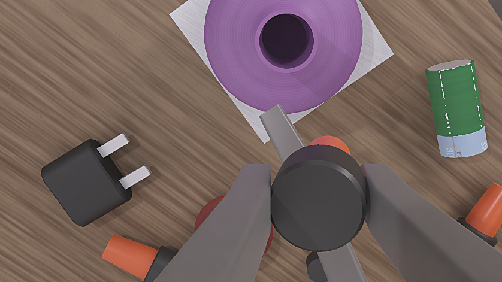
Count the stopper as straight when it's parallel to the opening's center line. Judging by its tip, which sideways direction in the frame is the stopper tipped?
Right
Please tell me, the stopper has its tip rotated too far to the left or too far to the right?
Too far to the right.
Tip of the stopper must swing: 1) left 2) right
1
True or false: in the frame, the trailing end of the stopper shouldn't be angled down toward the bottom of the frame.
True
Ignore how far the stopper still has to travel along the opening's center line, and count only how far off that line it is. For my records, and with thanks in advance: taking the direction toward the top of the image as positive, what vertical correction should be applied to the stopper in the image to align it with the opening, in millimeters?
+38 mm
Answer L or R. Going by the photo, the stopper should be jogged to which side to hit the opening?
L
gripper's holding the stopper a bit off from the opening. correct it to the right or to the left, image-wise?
to the left
